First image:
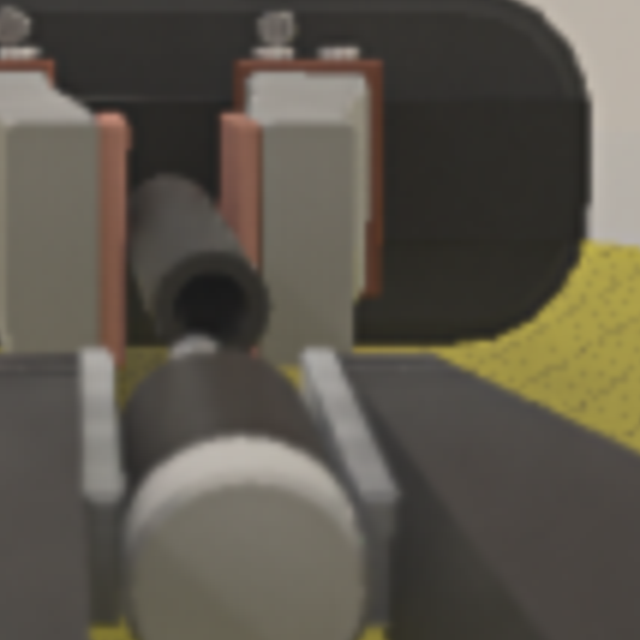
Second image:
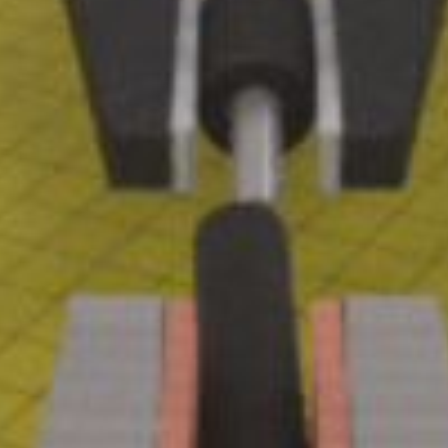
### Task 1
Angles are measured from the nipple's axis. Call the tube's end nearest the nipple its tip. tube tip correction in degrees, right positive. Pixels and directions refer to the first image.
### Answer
-2
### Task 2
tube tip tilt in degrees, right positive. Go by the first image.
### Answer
2
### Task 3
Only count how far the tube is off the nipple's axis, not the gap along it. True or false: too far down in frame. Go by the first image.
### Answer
False
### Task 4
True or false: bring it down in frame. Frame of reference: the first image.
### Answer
True
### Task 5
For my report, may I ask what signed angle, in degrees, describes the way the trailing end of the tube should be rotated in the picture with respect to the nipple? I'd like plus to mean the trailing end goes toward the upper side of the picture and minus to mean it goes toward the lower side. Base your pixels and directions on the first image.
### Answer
+2°
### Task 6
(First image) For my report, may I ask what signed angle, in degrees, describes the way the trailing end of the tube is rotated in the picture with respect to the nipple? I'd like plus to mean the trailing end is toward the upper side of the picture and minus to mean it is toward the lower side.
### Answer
-2°
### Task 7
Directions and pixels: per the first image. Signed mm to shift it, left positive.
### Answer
2 mm
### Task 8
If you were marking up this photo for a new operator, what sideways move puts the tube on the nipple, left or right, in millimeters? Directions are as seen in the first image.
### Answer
Left, 2 mm
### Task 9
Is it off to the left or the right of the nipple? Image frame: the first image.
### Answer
right
